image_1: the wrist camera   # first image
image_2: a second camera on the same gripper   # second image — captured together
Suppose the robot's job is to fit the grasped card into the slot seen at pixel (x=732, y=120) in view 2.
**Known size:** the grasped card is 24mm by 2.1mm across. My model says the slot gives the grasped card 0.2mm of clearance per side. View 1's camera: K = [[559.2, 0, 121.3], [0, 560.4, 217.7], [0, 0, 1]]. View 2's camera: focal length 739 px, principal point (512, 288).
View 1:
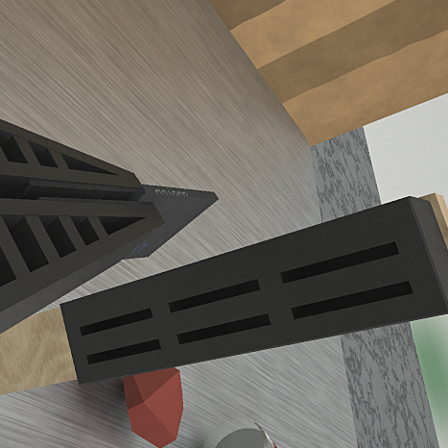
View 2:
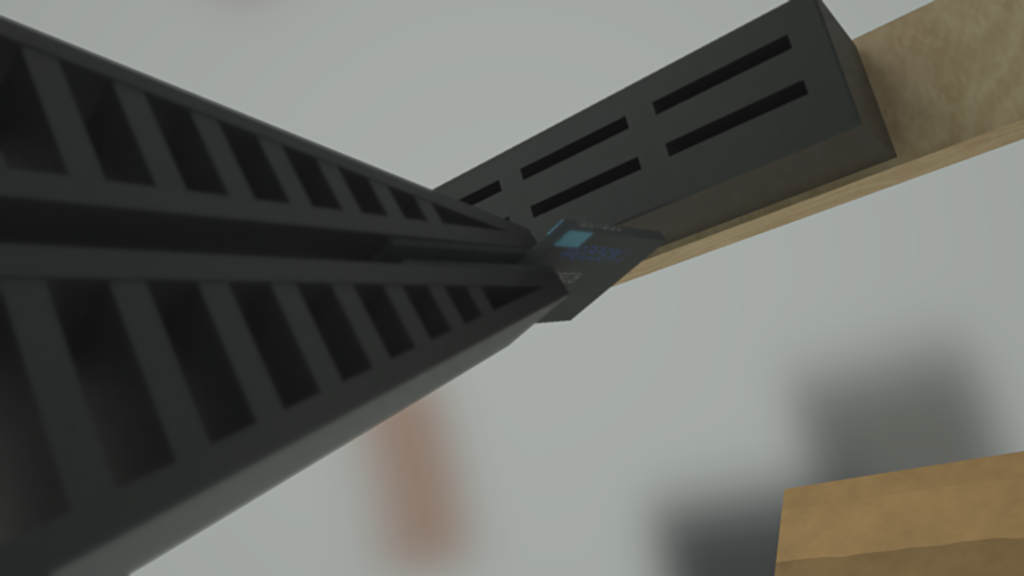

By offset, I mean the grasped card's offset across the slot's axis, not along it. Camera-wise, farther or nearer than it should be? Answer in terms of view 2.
Farther
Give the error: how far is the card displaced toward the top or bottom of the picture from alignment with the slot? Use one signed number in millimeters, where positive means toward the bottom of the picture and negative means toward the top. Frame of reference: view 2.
+30.7 mm
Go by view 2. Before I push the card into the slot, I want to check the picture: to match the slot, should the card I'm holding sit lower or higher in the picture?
higher
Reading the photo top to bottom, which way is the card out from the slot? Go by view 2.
Toward the bottom
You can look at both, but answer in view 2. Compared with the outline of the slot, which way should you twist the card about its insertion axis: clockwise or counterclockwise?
Twist it clockwise.
